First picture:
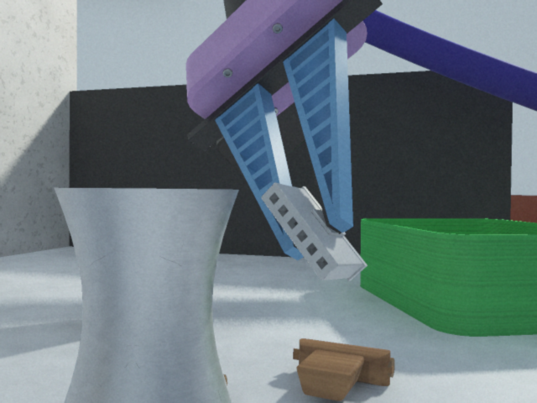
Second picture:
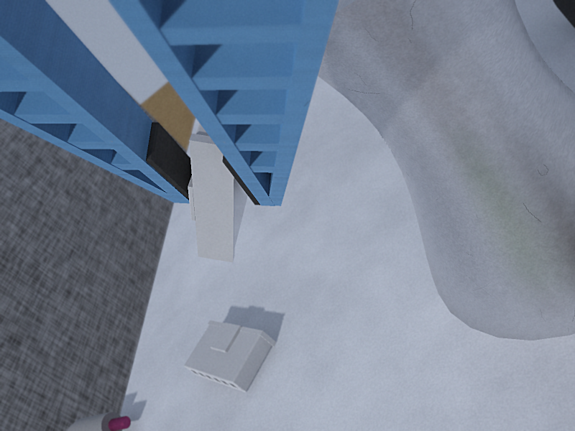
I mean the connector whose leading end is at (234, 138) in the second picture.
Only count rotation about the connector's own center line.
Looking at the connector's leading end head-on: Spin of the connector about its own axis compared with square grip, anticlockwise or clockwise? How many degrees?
11.5° anticlockwise
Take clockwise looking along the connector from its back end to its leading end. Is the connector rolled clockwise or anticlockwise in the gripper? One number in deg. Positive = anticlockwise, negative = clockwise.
-11.5
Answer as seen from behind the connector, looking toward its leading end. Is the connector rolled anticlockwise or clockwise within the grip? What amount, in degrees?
11.5° clockwise
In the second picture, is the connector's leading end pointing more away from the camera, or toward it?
away
